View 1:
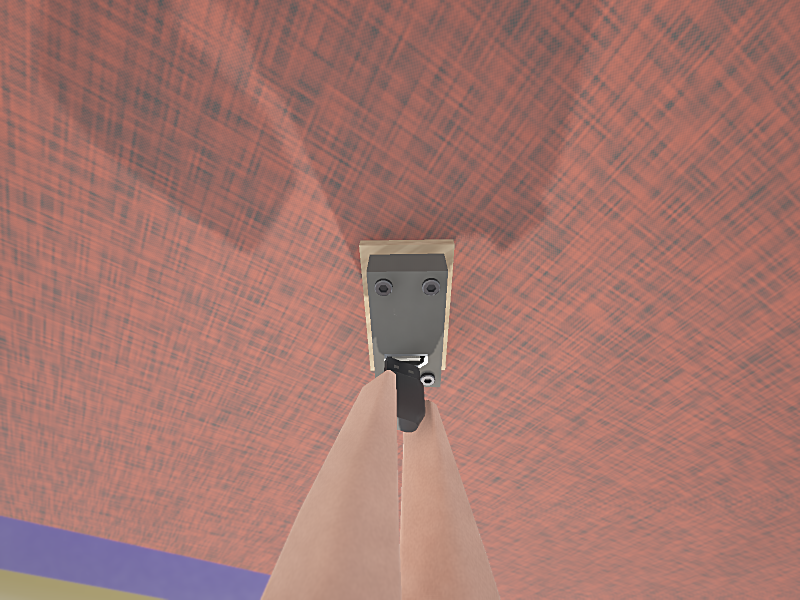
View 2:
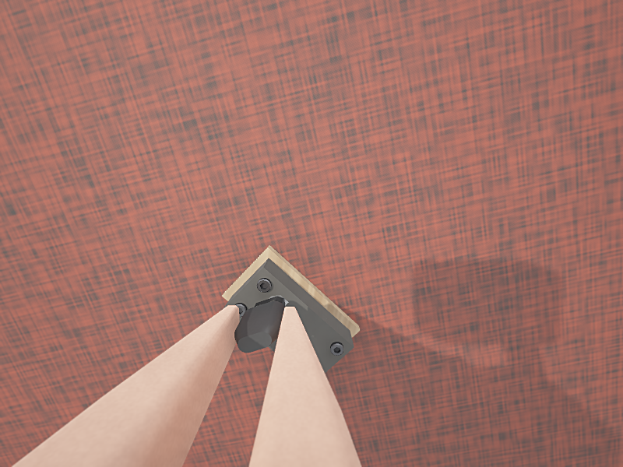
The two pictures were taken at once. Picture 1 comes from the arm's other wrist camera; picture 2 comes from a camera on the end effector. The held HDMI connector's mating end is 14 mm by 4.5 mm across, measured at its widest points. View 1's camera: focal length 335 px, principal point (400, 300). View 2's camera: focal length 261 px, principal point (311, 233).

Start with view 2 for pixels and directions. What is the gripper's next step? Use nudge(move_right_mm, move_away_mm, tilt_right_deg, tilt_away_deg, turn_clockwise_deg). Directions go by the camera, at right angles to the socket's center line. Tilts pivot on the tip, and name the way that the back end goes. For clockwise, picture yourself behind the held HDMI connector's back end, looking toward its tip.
nudge(1.1, 2.7, 0, 0, -27)
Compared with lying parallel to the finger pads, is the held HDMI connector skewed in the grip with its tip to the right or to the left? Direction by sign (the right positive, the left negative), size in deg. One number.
0
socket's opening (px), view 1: (406, 360)
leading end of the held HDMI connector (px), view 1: (401, 365)
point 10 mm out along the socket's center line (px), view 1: (406, 379)
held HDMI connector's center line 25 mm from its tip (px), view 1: (400, 418)
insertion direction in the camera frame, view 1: [0.01, -0.55, 0.84]
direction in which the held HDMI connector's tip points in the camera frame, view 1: [0.01, -0.55, 0.84]
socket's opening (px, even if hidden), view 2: (269, 309)
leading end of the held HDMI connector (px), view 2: (268, 303)
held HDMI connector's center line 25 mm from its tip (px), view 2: (256, 338)
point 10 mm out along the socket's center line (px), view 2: (265, 321)
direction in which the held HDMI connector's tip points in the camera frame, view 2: [0.01, -0.21, 0.98]
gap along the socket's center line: 0 mm
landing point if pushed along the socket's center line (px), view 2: (268, 303)
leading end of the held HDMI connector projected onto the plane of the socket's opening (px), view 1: (401, 364)
